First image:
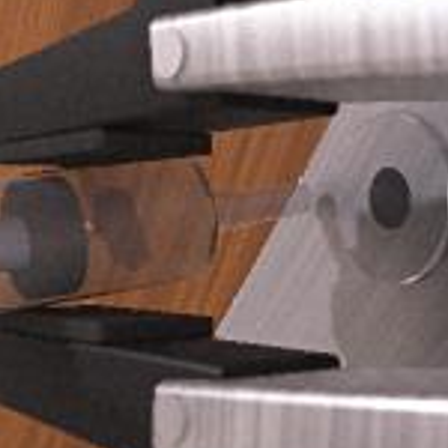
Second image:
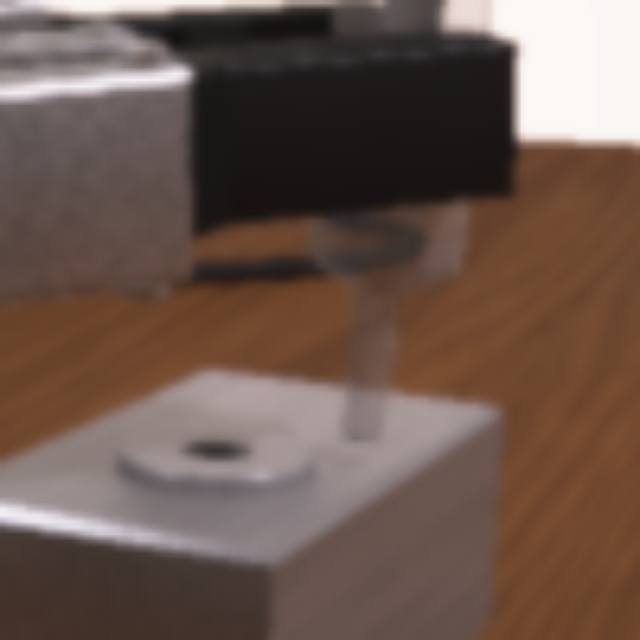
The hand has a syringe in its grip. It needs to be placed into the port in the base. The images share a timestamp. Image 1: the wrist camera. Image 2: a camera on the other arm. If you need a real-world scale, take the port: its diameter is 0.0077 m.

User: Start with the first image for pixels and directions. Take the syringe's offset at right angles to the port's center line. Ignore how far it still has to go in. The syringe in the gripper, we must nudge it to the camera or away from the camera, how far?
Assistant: To the camera, 16.4 mm.
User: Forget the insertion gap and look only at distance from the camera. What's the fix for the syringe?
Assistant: Move it toward the camera.
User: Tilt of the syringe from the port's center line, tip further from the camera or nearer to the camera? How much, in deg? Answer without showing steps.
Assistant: nearer, 7°
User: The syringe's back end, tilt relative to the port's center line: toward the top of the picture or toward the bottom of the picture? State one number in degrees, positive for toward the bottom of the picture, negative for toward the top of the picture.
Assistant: 5
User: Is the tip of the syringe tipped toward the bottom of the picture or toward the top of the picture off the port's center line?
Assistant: up
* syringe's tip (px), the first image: (304, 197)
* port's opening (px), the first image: (389, 198)
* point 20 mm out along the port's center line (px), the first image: (272, 202)
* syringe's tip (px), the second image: (361, 439)
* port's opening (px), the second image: (217, 450)
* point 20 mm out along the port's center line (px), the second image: (222, 268)
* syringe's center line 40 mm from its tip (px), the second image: (406, 72)
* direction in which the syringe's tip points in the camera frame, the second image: [-0.10, 0.99, 0.13]
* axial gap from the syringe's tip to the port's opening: 0.5 mm
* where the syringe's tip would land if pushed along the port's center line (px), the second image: (360, 443)
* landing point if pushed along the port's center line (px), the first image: (306, 197)
